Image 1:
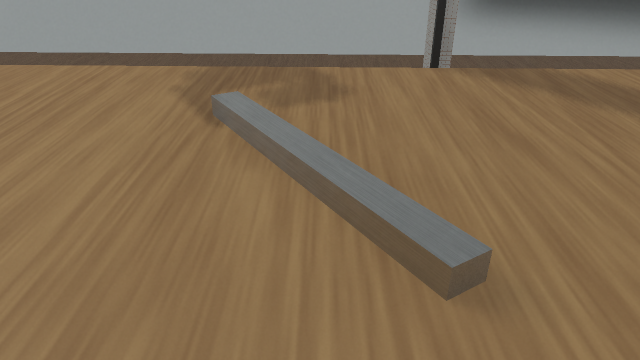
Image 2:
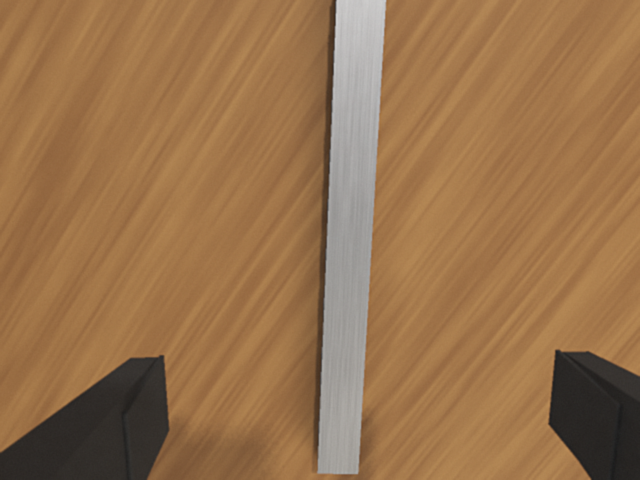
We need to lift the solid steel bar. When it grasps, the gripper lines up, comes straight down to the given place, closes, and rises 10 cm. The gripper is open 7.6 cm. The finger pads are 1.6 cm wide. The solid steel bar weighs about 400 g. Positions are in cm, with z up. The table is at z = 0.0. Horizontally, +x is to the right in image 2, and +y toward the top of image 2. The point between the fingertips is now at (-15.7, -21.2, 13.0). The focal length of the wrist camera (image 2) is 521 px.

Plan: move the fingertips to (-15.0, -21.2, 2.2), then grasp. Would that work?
No

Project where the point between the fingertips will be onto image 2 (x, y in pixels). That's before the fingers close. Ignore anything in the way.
(351, 257)

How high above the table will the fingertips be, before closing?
2.2 cm

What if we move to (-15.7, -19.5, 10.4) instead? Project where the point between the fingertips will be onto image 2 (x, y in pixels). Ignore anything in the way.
(351, 270)

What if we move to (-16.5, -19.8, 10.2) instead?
(316, 281)

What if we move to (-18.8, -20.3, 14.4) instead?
(183, 382)
